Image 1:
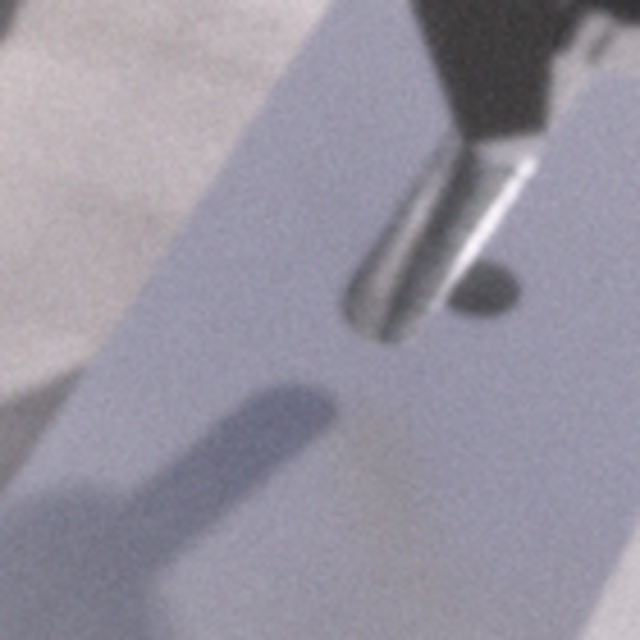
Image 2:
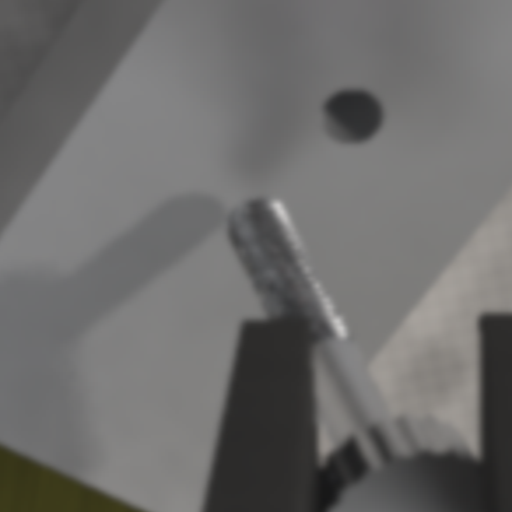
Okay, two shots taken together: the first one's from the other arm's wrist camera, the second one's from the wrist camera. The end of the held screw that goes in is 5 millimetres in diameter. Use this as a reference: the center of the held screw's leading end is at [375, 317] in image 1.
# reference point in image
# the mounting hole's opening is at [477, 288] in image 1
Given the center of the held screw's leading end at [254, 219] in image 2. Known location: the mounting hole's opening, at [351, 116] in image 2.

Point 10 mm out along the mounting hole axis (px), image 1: [495, 170]
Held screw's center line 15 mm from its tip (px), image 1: [480, 160]
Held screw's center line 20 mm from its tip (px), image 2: [339, 385]
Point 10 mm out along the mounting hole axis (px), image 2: [359, 180]
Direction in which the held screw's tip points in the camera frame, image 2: [-0.37, -0.54, 0.75]
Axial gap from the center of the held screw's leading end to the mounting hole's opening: 4.9 mm
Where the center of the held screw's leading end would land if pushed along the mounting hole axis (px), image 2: [253, 188]
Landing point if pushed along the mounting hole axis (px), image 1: [368, 374]

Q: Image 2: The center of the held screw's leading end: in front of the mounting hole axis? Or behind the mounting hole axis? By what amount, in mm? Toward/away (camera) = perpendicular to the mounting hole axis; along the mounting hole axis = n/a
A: Behind, 6.0 mm

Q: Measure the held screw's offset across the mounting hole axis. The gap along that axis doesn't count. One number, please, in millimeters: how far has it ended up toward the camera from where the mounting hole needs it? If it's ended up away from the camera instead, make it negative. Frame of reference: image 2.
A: -6.0 mm

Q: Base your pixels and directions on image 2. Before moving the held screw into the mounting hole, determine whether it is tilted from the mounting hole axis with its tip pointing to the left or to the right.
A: Left

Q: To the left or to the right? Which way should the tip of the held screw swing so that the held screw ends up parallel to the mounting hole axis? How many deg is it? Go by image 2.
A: Right, 17°

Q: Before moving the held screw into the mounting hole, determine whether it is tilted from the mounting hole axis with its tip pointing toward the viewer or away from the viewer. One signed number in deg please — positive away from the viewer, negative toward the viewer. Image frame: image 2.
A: -8

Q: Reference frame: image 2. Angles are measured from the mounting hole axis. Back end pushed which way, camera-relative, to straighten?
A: Toward the camera.

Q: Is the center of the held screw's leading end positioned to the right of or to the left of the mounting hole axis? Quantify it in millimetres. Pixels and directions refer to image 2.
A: Left, 8.5 mm

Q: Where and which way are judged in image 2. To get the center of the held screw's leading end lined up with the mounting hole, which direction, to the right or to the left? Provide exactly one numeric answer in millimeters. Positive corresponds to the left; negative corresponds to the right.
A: -8.5

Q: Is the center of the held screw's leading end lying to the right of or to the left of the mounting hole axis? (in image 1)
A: Left

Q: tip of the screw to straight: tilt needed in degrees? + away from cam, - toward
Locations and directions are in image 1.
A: -2°
